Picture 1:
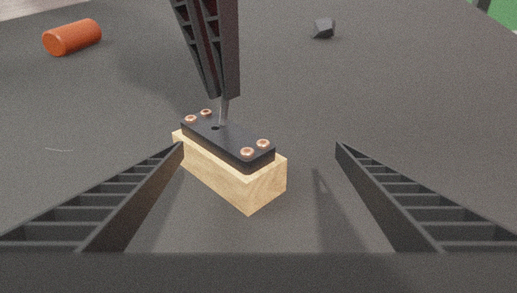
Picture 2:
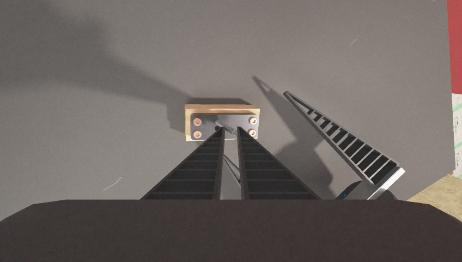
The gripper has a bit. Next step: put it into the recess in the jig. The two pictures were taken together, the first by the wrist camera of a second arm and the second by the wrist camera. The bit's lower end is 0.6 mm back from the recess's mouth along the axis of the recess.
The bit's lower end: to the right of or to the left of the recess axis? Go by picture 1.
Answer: Right
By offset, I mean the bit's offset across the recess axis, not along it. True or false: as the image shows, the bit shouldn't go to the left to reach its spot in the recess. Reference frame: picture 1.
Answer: False
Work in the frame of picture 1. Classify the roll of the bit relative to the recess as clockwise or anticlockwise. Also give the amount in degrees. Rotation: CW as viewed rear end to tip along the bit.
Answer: Unclear from this view: somewhere between 31° clockwise and 14° anticlockwise. I'd look again from closer, or from another side.
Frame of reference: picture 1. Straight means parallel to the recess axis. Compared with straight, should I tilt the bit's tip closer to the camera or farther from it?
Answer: Closer to the camera.
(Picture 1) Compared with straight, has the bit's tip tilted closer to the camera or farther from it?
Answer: Farther from the camera.
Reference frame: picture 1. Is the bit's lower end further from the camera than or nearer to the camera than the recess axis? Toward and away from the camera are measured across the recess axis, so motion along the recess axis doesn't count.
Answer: Further
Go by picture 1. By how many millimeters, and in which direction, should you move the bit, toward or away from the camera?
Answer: 3 mm toward the camera
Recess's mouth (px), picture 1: x=215, y=127
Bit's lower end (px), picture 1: x=222, y=123
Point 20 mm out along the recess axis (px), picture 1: x=212, y=94
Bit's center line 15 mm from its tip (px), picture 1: x=224, y=102
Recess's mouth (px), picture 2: x=217, y=128
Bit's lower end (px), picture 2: x=217, y=122
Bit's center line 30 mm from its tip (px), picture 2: x=234, y=132
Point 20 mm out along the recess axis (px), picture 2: x=222, y=135
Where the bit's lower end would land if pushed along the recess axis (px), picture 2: x=217, y=122
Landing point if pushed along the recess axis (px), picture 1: x=222, y=124
